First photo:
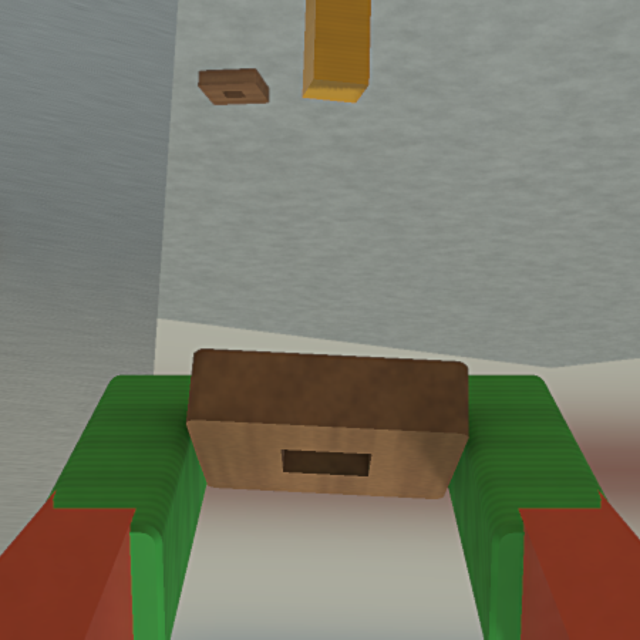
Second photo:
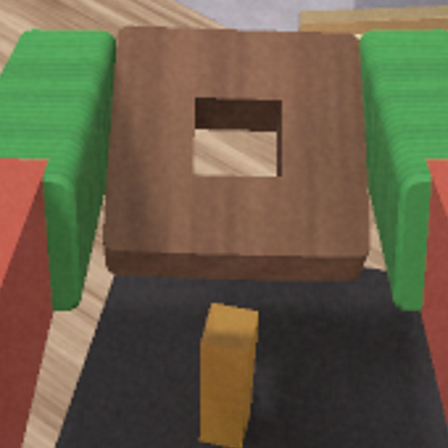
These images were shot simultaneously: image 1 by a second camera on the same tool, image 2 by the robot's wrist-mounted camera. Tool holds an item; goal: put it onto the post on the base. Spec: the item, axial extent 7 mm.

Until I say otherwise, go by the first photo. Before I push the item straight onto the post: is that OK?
No. Tilt the item's back end 12° farther from the camera, pivoting on its leading end. Roll it 12° clockwise, as seen from its back end. Then slide it straight on.
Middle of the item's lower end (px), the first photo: [329, 396]
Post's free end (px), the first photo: [335, 91]
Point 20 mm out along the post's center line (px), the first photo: [329, 272]
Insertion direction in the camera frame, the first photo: [0.03, -0.97, 0.24]
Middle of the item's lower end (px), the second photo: [234, 167]
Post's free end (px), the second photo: [230, 326]
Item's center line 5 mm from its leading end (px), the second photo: [237, 145]
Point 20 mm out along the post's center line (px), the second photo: [234, 236]
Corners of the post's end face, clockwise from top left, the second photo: [211, 302], [258, 311], [249, 351], [200, 342]
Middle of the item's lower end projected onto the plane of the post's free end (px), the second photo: [227, 327]
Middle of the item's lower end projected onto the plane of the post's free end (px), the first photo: [338, 91]

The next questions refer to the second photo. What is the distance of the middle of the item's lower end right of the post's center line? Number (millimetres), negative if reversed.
0
